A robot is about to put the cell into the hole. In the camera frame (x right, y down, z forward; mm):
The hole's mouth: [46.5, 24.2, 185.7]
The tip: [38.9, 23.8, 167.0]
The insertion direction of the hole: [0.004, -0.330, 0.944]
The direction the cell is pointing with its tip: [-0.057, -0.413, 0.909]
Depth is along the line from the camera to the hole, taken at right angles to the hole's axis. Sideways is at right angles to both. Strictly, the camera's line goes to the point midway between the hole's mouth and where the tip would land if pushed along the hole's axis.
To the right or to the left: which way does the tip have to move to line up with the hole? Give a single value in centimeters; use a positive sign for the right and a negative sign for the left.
0.36

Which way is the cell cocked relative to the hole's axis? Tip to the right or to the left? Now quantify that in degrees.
left, 1°

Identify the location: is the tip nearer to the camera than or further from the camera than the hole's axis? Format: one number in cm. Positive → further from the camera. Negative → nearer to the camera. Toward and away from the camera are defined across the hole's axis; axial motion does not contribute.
-0.93

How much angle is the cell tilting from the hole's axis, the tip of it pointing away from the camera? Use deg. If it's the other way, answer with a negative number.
-6
